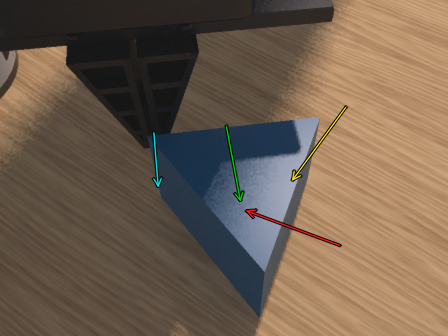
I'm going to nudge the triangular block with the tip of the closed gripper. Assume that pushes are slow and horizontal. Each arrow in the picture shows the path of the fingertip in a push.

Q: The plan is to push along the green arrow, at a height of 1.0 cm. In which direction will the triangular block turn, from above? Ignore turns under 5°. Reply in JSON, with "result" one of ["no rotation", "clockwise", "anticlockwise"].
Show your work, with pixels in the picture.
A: The push goes from [226, 126] to [240, 200].
In the picture, it goes mostly down.
The center of mass is at [243, 200]. Projected to the push's height, it's at [243, 215].
The push's line passes through the center of mass.
Pushing down, through the center of mass, slides it with almost no turn.
Answer: {"result": "no rotation"}
